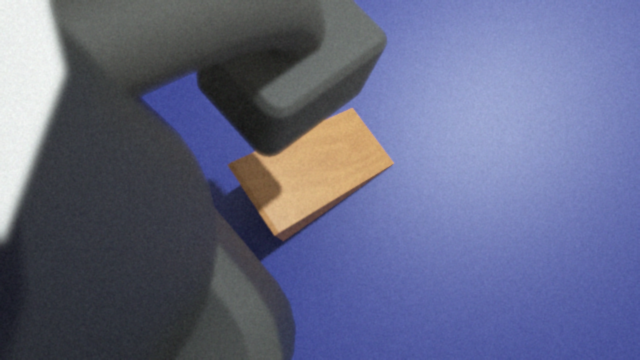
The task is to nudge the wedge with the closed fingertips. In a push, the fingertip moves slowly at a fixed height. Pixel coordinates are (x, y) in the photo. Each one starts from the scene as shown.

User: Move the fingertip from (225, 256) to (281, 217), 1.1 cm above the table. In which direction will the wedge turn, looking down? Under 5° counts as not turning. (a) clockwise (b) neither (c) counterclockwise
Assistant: c

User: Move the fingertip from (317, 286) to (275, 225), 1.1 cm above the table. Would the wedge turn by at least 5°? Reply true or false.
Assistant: true

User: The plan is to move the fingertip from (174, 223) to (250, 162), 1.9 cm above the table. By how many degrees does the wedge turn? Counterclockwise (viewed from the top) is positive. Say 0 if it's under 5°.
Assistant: -19
